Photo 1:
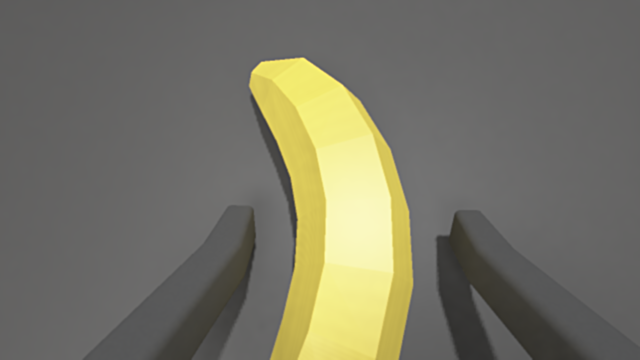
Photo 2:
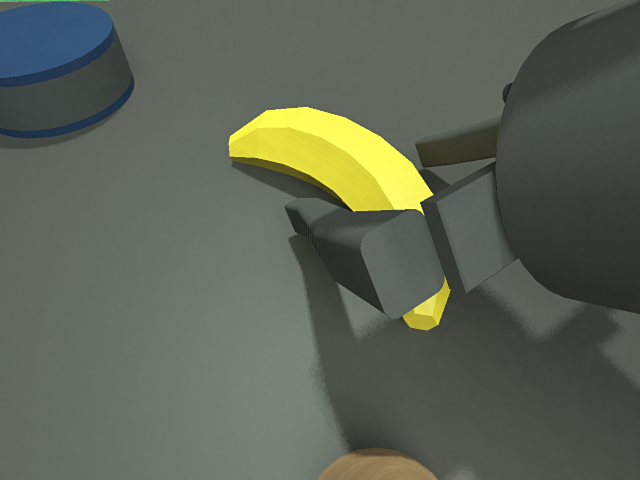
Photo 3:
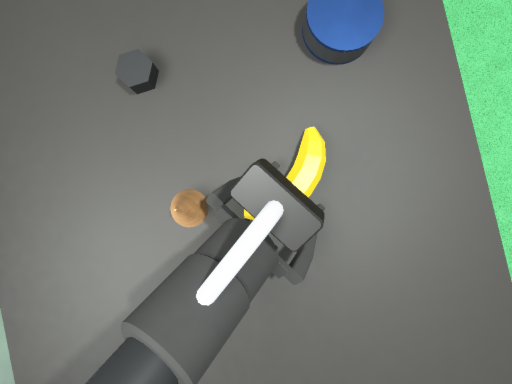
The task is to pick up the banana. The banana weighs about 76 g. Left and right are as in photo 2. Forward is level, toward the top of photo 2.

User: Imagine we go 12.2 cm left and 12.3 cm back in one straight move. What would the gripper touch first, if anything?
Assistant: The banana
